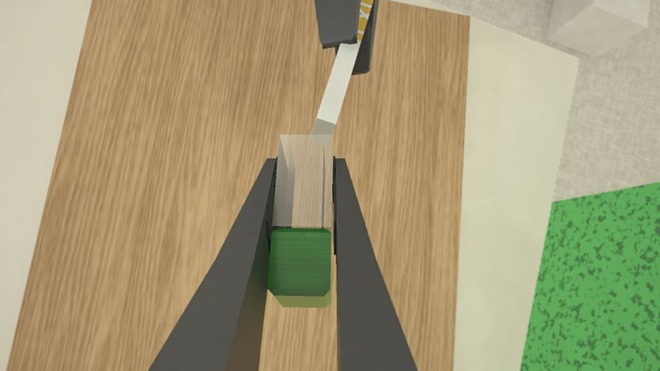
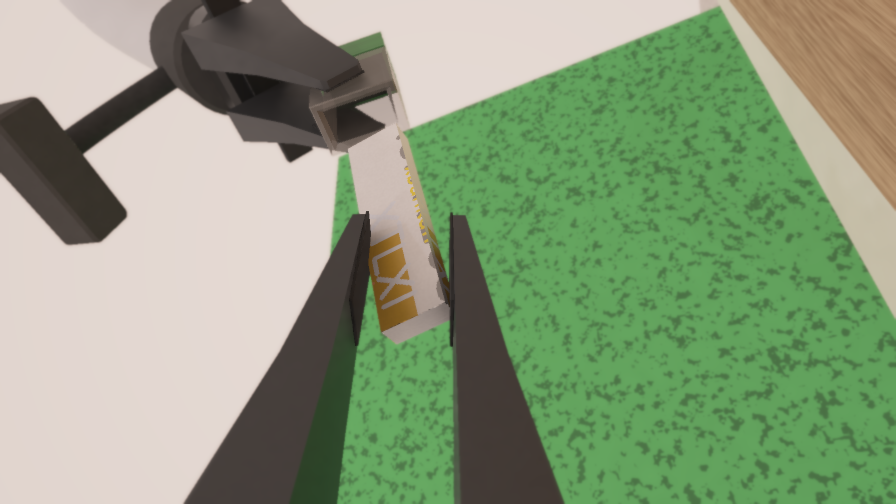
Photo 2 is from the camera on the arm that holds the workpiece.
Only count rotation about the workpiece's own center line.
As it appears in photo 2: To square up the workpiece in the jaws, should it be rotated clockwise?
Yes
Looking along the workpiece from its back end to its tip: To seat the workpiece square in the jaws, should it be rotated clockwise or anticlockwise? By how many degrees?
Clockwise, 26°
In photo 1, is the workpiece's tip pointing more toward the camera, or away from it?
Toward
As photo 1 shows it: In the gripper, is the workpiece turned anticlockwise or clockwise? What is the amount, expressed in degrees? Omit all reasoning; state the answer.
Clockwise, 26°
